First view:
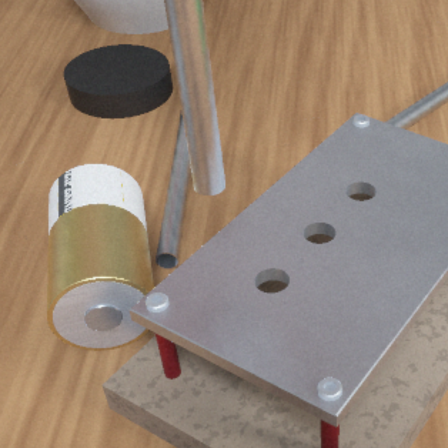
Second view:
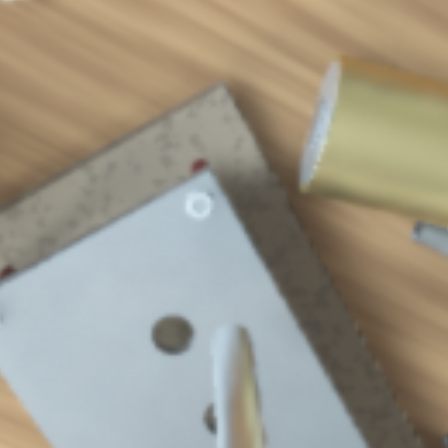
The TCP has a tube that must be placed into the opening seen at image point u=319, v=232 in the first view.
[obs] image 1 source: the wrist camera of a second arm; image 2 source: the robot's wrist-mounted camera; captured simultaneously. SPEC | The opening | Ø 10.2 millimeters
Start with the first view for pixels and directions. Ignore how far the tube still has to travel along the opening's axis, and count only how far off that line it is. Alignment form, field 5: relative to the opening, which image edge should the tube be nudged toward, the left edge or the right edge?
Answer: Right edge
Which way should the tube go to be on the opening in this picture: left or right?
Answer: right
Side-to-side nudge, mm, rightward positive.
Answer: 30 mm
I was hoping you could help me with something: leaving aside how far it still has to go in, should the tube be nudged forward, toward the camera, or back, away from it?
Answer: back
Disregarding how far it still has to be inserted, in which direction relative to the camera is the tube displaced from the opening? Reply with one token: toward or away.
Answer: toward
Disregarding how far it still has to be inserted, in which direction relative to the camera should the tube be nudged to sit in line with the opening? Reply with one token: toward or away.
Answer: away
